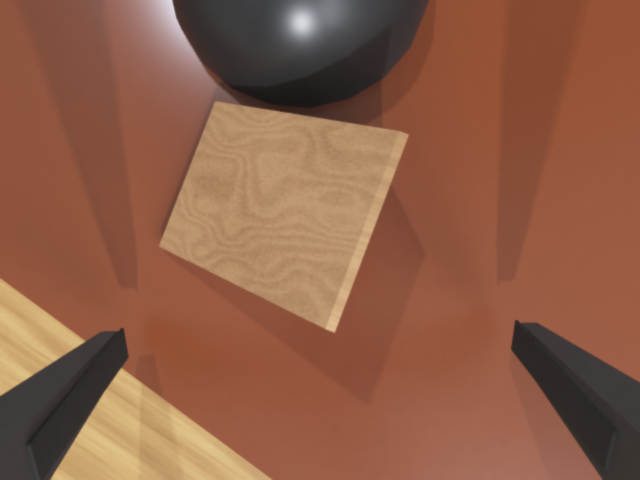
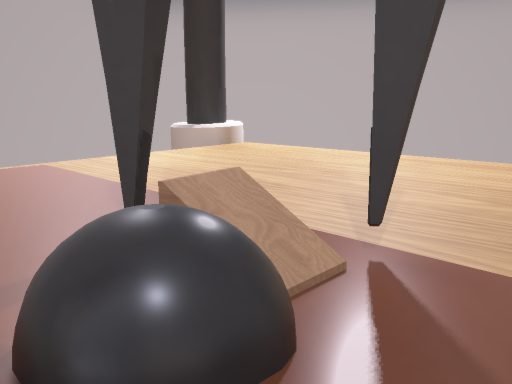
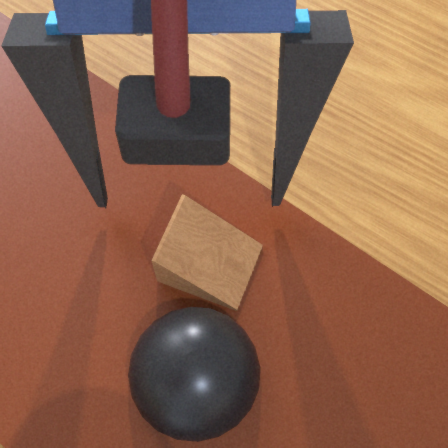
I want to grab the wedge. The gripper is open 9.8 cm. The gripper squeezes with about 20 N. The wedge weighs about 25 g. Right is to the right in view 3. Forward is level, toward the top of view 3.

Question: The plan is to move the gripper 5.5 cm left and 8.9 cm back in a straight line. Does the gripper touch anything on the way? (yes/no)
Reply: yes
